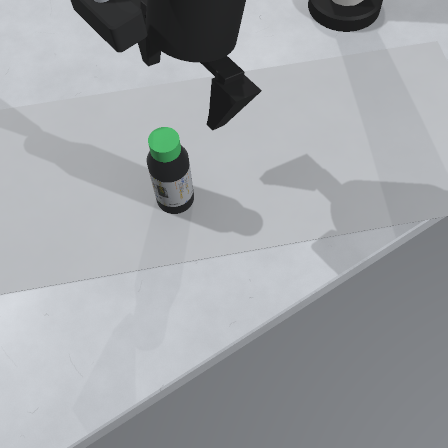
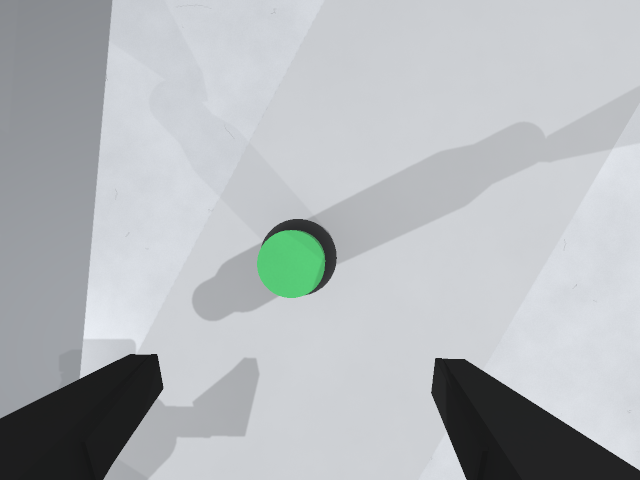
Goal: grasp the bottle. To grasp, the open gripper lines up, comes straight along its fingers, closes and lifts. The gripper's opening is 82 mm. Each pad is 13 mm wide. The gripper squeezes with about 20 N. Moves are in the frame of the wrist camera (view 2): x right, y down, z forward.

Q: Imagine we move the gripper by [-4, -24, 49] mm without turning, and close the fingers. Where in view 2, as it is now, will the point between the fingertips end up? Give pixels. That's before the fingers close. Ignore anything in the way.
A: [295, 274]

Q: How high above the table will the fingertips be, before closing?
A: 87 mm

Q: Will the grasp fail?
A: No
